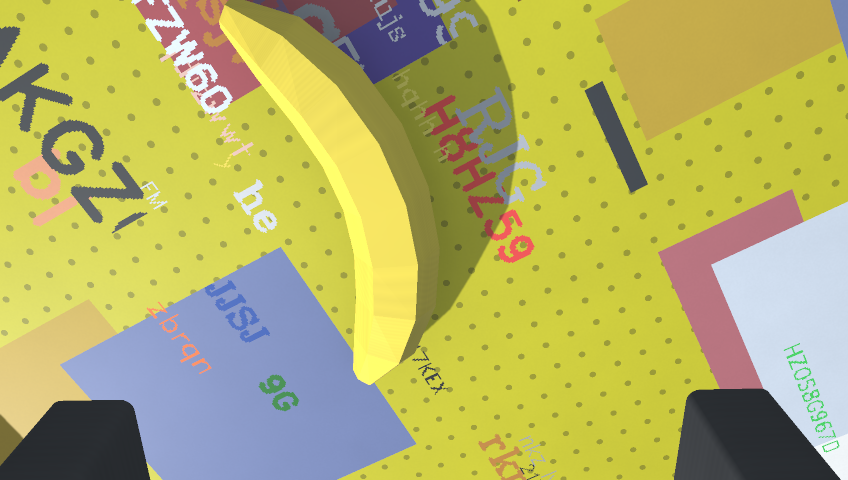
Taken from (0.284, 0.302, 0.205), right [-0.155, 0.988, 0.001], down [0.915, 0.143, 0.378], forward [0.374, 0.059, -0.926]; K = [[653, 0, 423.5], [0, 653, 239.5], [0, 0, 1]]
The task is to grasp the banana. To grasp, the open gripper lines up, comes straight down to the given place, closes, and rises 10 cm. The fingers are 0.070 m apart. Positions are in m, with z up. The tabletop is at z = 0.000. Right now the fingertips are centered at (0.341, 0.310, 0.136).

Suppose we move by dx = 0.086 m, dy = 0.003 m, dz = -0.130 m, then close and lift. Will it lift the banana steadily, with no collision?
No

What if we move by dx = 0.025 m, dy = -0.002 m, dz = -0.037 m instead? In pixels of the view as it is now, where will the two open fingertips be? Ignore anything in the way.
(209, 420) and (562, 414)
